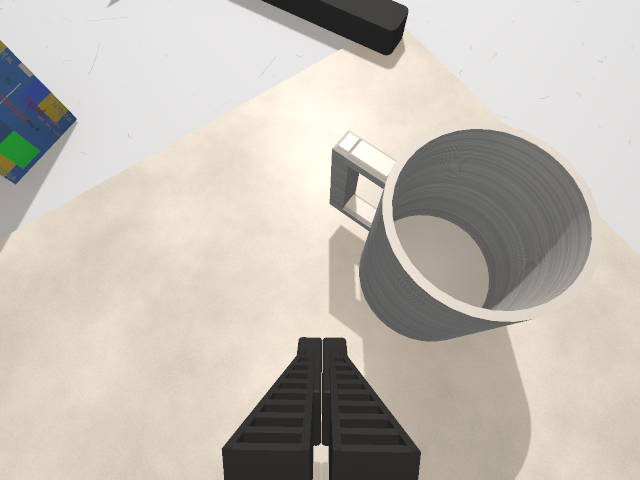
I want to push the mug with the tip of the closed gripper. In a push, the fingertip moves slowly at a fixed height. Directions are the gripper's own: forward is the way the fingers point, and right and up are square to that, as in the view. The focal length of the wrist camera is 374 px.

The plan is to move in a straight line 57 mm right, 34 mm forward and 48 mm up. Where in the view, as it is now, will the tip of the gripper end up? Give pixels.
[452, 222]

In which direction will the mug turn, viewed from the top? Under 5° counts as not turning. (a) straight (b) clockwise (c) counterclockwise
a

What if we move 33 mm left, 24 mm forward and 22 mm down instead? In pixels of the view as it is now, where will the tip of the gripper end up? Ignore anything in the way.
[251, 370]

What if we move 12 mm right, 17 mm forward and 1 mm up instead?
[349, 335]
